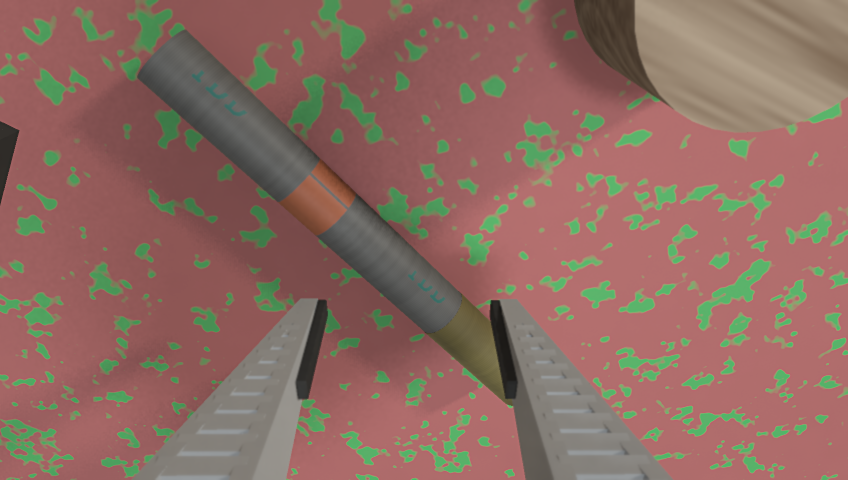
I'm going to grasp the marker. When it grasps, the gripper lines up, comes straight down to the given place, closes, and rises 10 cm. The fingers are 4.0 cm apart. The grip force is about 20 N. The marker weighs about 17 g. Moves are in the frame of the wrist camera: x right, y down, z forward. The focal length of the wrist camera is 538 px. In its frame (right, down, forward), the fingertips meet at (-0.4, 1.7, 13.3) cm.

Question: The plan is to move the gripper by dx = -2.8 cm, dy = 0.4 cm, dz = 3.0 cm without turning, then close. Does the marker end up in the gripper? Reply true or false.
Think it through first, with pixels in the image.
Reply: Open fingertips: (254, 307) and (386, 307)
Their height above the table: 0.7 cm
Way in: a finger hits the marker at (407, 314).
Answer: false

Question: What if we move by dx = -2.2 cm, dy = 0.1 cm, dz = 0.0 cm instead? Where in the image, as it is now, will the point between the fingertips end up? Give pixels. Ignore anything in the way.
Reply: (319, 312)

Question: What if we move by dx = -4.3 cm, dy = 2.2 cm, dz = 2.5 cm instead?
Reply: (264, 370)

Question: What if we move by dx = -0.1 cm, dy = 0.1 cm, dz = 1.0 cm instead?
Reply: (406, 304)

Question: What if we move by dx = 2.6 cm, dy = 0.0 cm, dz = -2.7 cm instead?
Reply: (537, 323)

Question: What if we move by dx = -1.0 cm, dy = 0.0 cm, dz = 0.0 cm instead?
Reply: (369, 306)

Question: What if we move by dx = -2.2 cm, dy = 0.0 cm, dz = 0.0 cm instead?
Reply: (318, 306)
